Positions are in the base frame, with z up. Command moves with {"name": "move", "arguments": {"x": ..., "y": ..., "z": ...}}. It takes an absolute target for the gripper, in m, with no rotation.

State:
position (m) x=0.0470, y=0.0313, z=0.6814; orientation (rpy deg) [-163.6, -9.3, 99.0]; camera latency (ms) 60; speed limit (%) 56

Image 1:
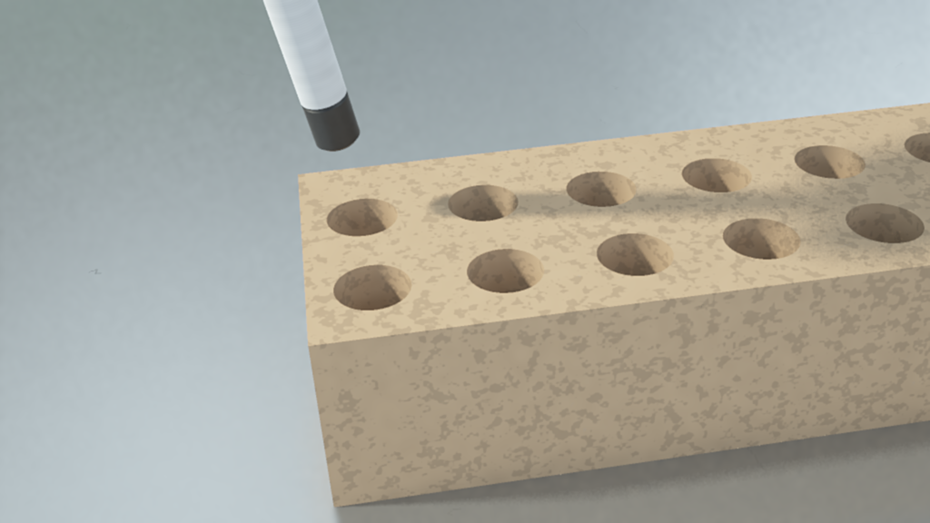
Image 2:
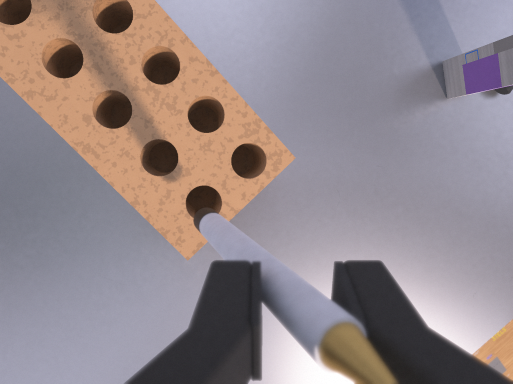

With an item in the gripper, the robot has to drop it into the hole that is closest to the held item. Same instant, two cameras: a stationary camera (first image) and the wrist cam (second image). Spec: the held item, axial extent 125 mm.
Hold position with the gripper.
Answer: {"name": "move", "arguments": {"x": 0.0470, "y": 0.0313, "z": 0.6814}}
